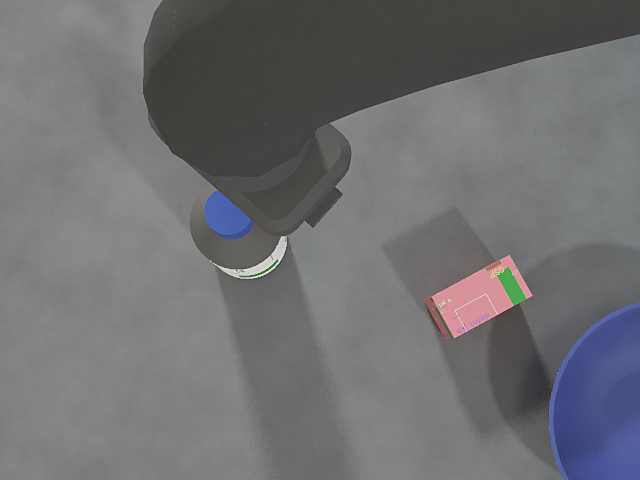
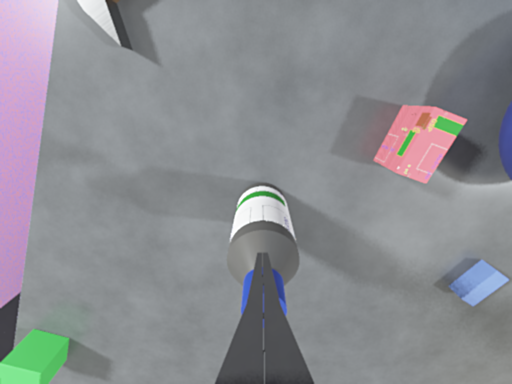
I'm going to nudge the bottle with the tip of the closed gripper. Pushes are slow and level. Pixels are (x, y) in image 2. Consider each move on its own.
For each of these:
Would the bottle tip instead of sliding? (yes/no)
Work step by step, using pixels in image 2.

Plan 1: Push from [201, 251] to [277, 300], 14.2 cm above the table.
Center of mass: [262, 232]
The push is 14.2 cm up, and the edge of the base is 2.9 cm past the center of mass.
Tipping takes table friction over about 0.2, and most tables have more.
Answer: yes

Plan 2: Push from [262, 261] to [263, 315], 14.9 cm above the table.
Center of mass: [262, 232]
The push is 14.9 cm up, and the edge of the base is 2.9 cm past the center of mass.
Tipping takes table friction over about 0.2, and most tables have more.
Answer: yes
